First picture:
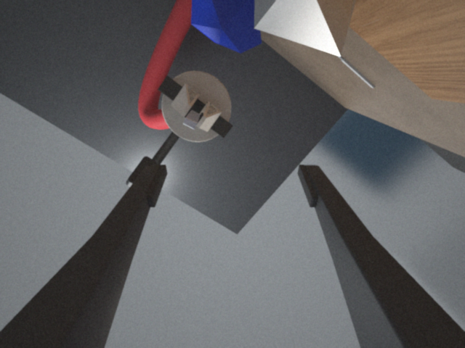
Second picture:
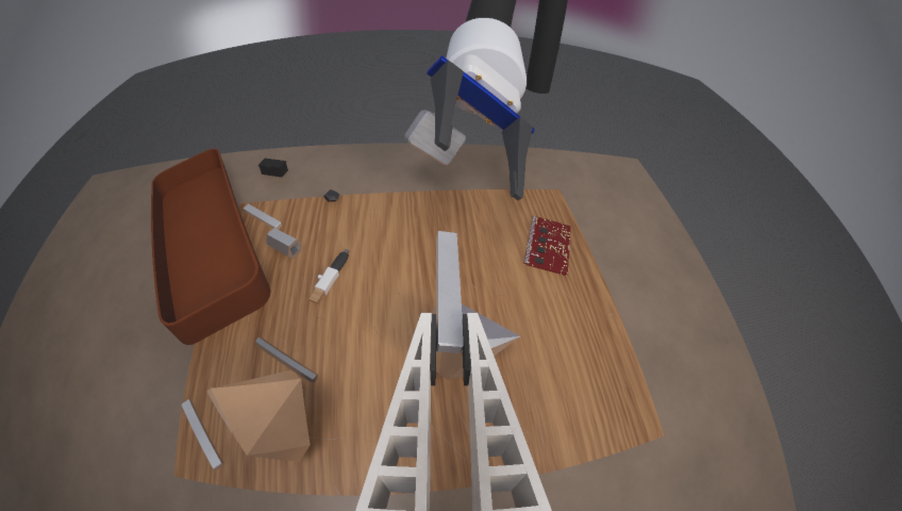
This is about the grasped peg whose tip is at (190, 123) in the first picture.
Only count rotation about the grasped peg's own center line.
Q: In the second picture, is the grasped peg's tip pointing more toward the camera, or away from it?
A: away
